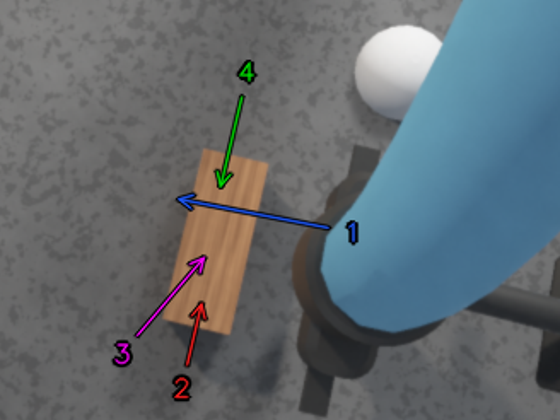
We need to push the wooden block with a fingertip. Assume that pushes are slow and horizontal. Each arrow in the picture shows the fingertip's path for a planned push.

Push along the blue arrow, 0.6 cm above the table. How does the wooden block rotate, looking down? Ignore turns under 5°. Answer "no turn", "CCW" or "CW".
CCW
